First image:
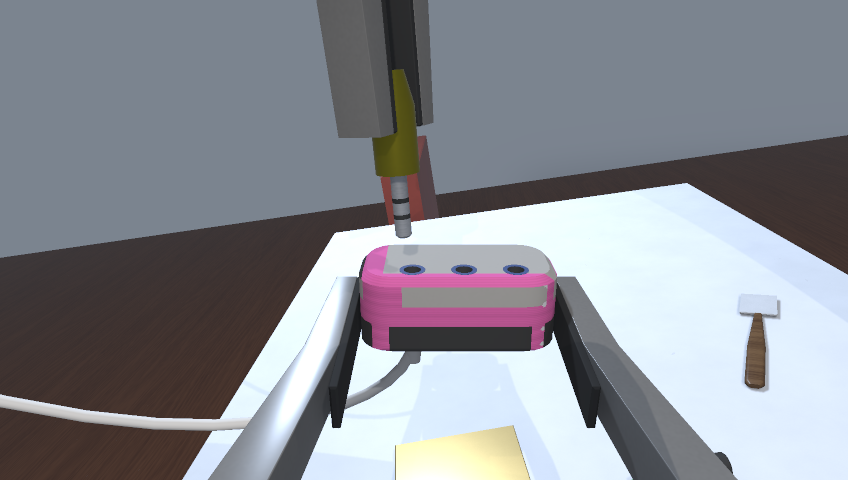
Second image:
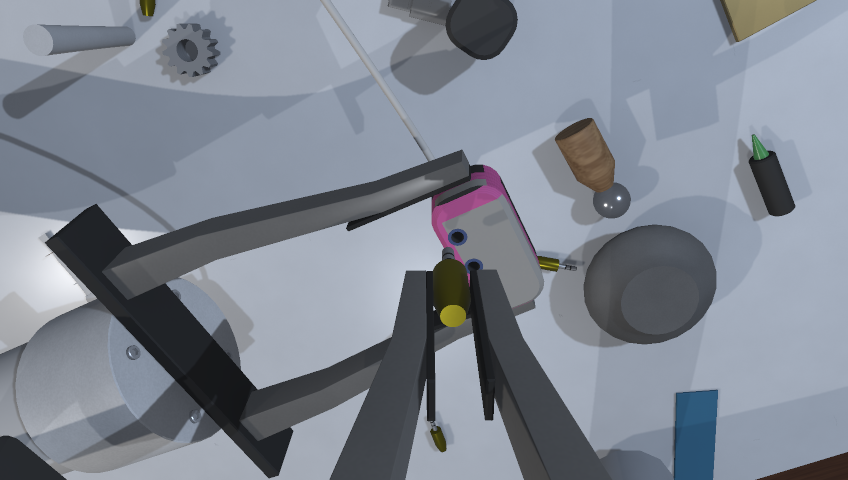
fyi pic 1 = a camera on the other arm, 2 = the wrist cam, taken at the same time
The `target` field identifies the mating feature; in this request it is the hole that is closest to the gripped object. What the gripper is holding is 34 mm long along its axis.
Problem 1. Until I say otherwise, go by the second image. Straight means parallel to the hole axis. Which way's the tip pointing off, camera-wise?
Away from the camera.
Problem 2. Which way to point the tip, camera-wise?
Toward the camera.
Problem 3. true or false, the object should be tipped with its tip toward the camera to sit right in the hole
true
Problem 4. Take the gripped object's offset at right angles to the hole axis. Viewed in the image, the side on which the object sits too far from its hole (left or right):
Left
